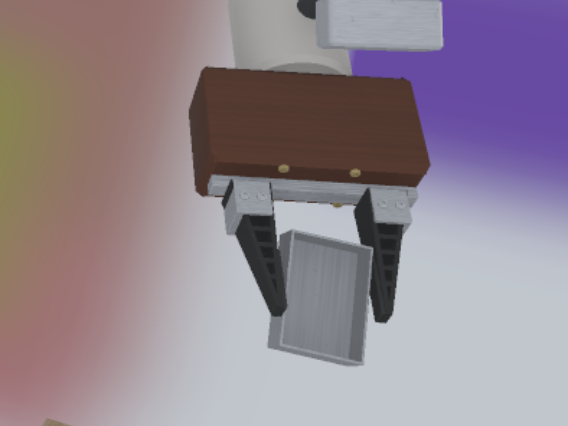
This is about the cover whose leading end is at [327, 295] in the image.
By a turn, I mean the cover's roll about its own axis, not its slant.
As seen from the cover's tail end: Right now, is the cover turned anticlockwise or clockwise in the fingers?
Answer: Anticlockwise
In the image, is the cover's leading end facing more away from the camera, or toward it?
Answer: Toward
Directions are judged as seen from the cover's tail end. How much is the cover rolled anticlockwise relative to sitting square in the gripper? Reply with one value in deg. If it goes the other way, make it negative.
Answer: 9
